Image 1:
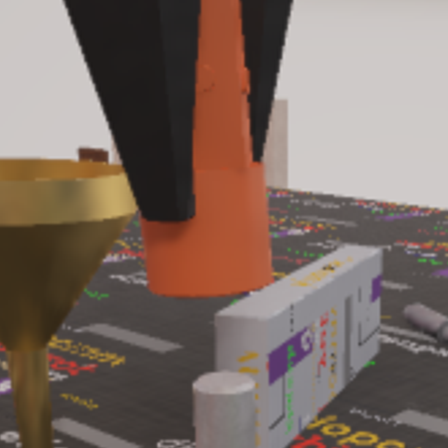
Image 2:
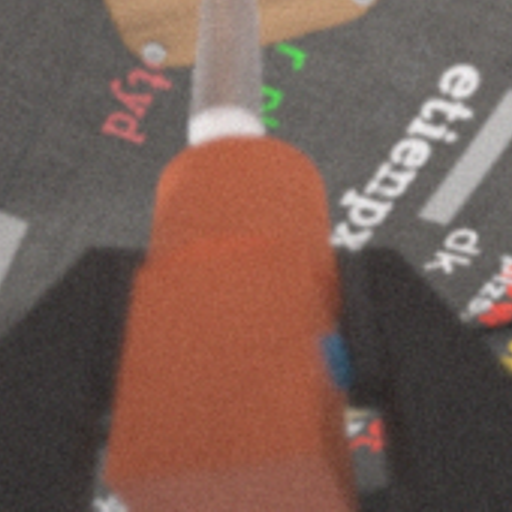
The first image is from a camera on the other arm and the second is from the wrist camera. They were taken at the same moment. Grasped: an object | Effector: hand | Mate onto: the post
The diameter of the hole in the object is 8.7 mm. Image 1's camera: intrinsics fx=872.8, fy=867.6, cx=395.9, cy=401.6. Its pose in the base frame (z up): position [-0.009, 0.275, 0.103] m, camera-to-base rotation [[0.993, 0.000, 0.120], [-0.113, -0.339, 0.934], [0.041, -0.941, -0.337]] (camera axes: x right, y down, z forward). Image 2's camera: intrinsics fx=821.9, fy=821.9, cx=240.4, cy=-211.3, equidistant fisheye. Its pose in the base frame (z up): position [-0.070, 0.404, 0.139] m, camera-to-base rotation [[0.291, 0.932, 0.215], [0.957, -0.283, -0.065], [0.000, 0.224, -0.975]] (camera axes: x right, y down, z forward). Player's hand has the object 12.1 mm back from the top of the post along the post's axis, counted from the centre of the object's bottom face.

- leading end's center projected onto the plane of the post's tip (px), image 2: (241, 125)
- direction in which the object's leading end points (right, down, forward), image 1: [0.03, 0.94, 0.33]
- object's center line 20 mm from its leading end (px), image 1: (195, 123)
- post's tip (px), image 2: (226, 140)
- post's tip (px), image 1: (224, 379)
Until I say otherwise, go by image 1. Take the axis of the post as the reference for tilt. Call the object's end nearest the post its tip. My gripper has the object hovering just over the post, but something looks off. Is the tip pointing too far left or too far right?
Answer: Too far right.
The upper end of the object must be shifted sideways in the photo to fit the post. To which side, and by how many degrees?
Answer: Right, 4°
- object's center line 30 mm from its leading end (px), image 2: (240, 454)
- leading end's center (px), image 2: (241, 199)
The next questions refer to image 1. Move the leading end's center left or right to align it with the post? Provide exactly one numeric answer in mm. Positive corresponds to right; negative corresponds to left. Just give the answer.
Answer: +1.3
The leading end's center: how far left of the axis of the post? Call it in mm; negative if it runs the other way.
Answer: +1.3
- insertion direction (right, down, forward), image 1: [-0.04, 0.94, 0.34]
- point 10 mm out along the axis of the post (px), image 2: (224, 200)
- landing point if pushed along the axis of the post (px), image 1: (214, 374)
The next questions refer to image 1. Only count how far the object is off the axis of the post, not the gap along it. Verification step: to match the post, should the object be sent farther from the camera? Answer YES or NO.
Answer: NO
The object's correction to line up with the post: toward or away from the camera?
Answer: Toward
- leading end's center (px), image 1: (211, 285)
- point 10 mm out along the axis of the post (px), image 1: (222, 305)
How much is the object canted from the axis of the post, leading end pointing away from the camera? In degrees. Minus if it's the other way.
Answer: -1
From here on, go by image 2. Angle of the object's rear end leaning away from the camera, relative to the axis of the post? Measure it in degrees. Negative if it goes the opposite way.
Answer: -4
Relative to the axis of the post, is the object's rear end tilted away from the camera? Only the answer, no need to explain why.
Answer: no
